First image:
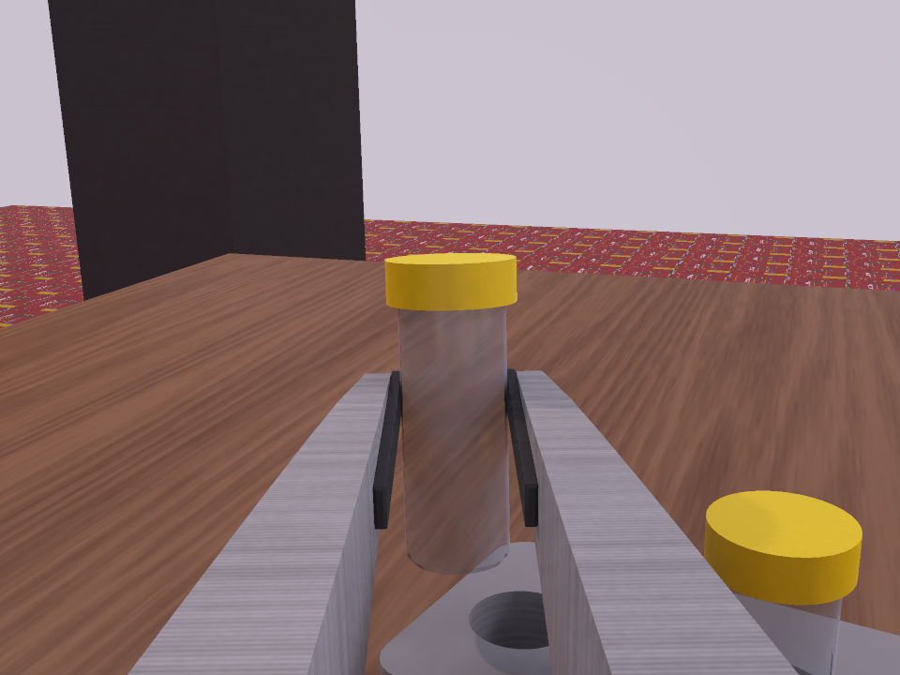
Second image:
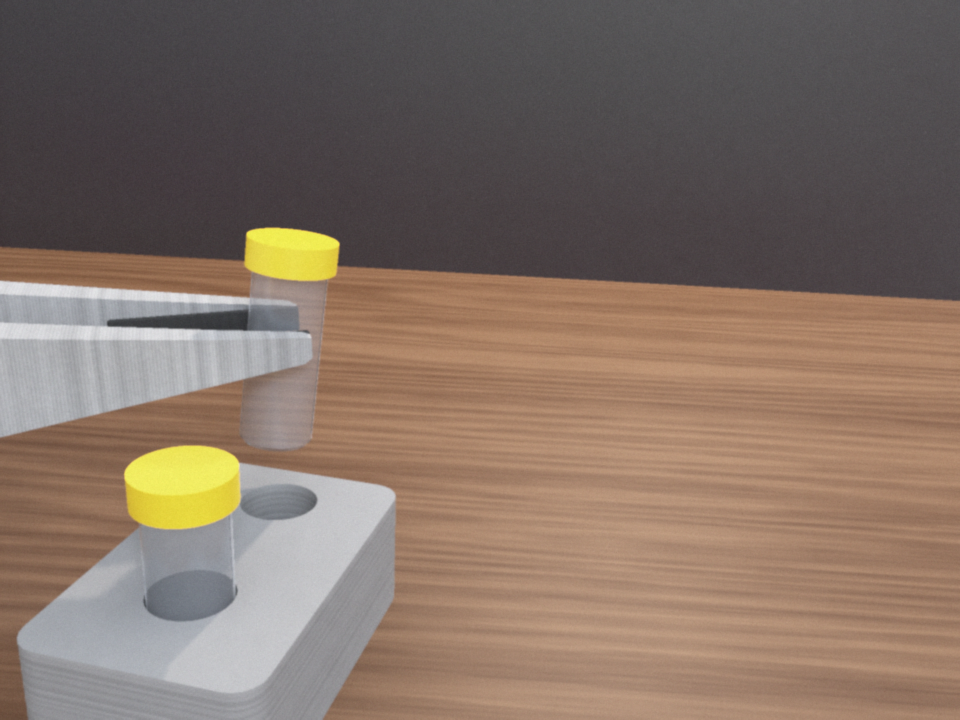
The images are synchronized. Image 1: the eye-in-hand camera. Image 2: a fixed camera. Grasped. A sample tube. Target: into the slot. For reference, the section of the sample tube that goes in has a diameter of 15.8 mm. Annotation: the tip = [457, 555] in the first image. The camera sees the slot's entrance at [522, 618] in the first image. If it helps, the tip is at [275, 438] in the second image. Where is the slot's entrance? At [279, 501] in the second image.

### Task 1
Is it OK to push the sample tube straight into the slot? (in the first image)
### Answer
No. Swing the sample tube's tail end 6 deg towards the camera, pivoting on its tip. Move the sample tube 0.010 m right. Then guide it straight in.
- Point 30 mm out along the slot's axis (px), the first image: [522, 436]
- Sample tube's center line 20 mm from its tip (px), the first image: [454, 427]
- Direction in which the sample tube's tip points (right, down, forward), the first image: [0.03, 0.99, 0.16]
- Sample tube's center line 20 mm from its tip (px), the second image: [283, 353]
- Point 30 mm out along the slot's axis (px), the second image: [275, 372]
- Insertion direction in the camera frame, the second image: [-0.04, 0.94, 0.34]
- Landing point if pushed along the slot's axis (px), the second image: [276, 480]
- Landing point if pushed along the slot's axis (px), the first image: [459, 617]
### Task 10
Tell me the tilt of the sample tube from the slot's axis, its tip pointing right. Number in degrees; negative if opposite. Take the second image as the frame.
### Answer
-6
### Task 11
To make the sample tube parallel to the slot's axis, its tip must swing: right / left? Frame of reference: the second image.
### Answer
Right
